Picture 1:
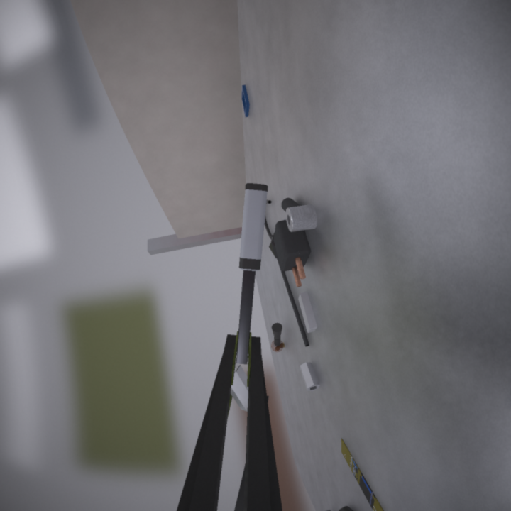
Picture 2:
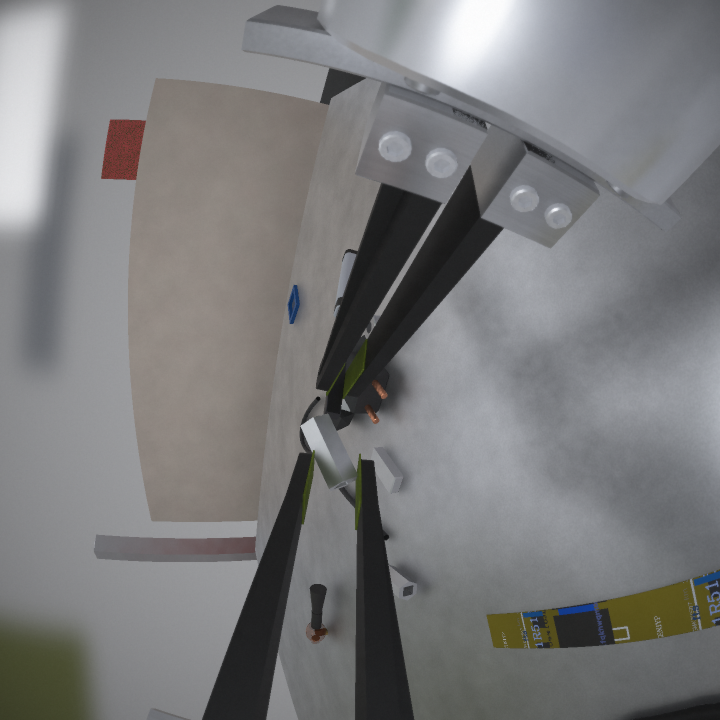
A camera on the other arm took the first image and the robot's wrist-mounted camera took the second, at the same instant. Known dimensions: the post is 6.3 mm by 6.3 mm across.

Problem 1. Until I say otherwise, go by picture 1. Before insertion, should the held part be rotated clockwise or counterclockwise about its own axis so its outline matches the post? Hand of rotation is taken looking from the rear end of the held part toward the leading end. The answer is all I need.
counterclockwise
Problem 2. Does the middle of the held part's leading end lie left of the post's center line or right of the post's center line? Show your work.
Leading end at (229, 369), post at (241, 361)
Gap along the axis ≈ 5.2 mm
Pushed straight on, it lands at (230, 362)
Its miss has a component of 11.8 px left
Scale that way ≈ 1.75 px/mm
Offset = 11.8 / 1.75 = 6.7 mm
Final answer: left
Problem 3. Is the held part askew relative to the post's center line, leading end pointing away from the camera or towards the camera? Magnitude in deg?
away, 5°
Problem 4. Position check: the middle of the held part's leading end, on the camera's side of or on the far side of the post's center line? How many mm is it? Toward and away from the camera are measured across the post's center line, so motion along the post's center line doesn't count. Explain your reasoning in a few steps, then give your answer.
Picture 1: leading end at (229, 369), post at (241, 361)
Picture 2: leading end at (315, 422), post at (331, 415)
Let g be the gap along the axis, d the offset away from picture 1's camera, and s the offset to the right in picture 1
s ≈ -6.7 mm
In picture 1 it looks 5.7 mm out along the axis: 0.86 g - 0.51 d - 0.01 s = 5.7
In picture 2 it looks 3.4 mm out along the axis: 0.91 g + 0.4 d + 0.08 s = 3.4
Solving: g = 5.3 mm, d = -2.2 mm
Final answer: camera's side, 2.2 mm
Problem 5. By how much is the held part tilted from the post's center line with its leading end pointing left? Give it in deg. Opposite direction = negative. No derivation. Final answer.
31
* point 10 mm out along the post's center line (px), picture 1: (240, 375)
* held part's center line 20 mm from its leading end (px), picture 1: (245, 395)
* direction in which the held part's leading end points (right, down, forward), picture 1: [-0.44, -0.90, -0.07]
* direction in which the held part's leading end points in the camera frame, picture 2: [-0.43, -0.80, 0.41]
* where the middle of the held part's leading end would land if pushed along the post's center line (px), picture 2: (317, 410)
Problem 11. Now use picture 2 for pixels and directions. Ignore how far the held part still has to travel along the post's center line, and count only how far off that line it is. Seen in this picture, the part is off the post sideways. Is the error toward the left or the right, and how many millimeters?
Toward the left, 6.3 mm
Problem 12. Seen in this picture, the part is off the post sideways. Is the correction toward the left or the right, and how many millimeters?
Toward the right, 6.3 mm
